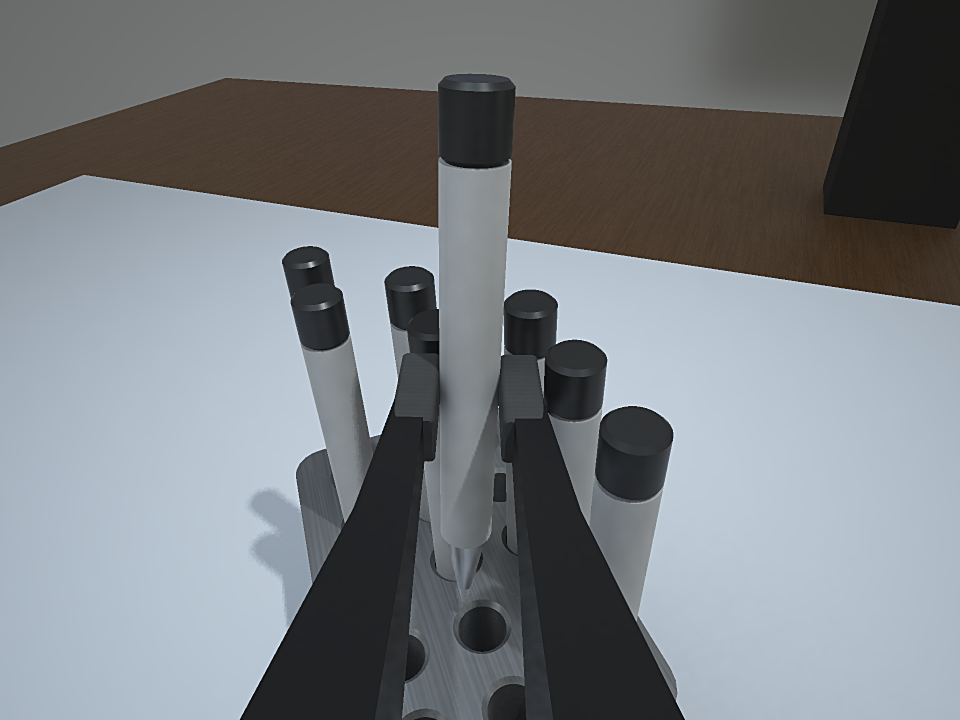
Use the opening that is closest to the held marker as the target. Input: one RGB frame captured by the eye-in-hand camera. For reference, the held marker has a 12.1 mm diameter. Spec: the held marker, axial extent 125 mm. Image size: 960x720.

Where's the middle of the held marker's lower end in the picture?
[464, 600]
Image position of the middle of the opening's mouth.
[482, 625]
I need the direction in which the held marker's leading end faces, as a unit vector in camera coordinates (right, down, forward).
[-0.03, 0.85, 0.53]
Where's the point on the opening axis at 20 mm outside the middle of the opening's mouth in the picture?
[479, 579]
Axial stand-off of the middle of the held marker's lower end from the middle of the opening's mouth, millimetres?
6.9 mm
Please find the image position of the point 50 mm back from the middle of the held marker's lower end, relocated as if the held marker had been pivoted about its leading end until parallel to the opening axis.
[452, 463]
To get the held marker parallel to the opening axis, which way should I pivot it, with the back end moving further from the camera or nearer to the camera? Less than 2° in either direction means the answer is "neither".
nearer
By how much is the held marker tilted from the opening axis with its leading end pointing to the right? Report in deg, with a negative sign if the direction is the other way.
-4
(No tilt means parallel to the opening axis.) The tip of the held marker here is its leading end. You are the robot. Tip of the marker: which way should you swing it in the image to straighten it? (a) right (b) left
a
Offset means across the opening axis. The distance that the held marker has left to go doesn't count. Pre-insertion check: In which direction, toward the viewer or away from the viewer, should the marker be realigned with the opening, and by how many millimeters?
Toward the viewer, 3.3 mm
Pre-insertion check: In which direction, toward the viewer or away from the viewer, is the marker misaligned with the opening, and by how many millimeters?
Away from the viewer, 3.3 mm
